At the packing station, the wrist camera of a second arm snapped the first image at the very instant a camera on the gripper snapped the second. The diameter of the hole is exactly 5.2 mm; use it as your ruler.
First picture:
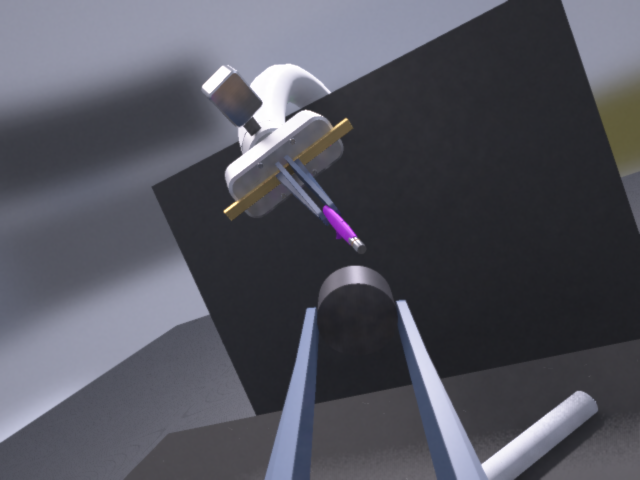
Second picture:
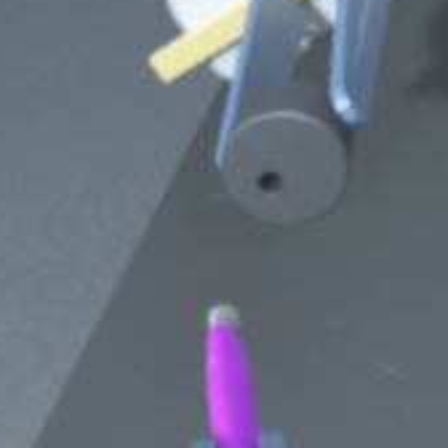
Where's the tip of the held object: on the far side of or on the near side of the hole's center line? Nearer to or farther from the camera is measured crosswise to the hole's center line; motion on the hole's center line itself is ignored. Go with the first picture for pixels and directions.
Near side

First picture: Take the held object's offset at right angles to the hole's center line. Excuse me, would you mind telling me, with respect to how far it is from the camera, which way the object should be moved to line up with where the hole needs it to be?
Farther from the camera
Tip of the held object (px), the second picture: (223, 318)
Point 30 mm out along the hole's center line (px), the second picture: (252, 260)

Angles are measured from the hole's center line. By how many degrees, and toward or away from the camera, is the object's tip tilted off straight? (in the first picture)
8 degrees, away from the camera.

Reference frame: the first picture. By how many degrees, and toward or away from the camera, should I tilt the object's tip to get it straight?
8 degrees, toward the camera.
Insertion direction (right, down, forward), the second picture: [0.21, -0.54, 0.82]
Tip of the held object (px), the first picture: (361, 249)
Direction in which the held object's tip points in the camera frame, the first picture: [0.27, 0.37, -0.89]
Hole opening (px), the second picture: (270, 183)

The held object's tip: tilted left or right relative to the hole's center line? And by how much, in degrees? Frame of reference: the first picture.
Right, 17°

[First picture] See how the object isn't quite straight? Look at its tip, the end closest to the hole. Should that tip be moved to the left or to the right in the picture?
Left

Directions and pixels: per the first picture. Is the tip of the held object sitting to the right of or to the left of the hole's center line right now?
Right

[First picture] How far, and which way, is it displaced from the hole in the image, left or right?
1.8 mm right
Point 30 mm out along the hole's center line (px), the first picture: (361, 269)
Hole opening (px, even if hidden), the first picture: (365, 300)
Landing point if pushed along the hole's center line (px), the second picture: (257, 178)
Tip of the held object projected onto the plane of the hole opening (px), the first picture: (369, 294)
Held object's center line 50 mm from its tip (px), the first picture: (331, 216)
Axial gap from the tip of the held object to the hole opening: 50.3 mm
